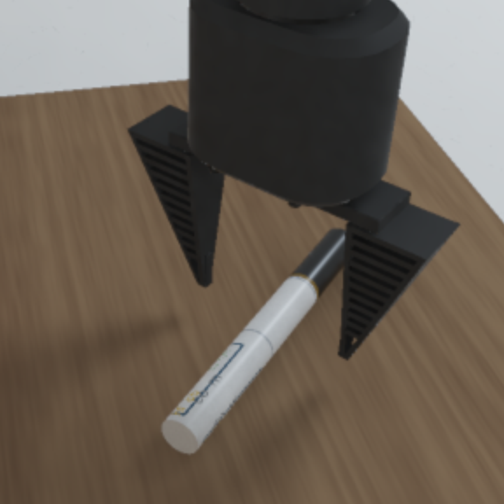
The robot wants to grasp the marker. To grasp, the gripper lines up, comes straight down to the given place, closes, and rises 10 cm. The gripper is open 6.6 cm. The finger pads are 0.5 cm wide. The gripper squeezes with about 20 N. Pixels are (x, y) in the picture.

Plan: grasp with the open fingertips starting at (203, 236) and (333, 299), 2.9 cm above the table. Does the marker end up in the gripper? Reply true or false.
false
